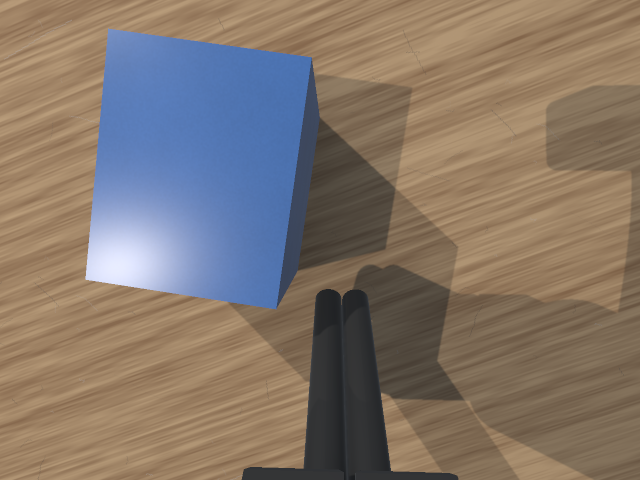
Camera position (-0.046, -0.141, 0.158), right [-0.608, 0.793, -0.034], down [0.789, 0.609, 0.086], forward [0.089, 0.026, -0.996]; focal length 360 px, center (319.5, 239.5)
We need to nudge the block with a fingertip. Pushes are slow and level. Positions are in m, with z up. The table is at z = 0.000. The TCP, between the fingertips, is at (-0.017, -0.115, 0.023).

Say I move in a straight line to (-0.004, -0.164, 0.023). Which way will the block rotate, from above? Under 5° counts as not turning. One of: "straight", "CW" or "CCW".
CW
